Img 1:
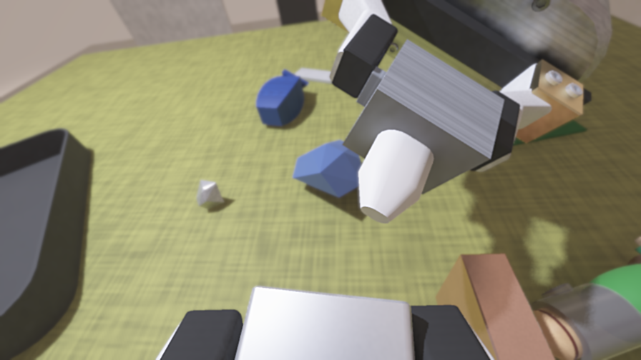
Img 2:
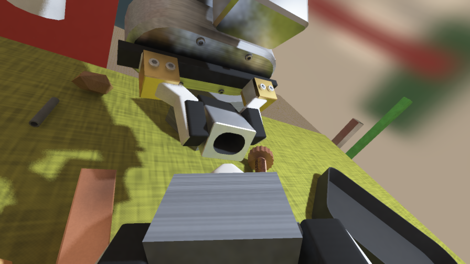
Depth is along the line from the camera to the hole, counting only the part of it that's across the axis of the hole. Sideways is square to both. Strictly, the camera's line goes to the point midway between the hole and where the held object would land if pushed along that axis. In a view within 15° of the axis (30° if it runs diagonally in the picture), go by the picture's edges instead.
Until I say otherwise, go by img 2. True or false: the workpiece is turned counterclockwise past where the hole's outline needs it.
True

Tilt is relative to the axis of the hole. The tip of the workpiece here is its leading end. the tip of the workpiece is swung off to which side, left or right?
right

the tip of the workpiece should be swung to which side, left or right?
left

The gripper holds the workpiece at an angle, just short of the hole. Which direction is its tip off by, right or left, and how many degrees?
Right, 14 degrees

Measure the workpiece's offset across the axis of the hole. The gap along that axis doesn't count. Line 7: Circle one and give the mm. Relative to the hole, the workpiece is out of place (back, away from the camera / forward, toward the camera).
Forward, toward the camera, 5.4 mm

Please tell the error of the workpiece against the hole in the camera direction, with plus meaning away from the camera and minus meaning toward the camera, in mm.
-5.4 mm

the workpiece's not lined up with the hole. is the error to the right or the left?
to the left

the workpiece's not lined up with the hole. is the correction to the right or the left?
to the right

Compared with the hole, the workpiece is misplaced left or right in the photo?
Left

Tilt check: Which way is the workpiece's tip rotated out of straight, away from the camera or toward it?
The tip is rotated 16° away from the camera.

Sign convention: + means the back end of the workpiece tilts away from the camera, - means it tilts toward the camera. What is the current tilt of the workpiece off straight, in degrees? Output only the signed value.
-16

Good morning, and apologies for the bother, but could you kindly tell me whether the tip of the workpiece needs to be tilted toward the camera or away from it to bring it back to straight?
Toward
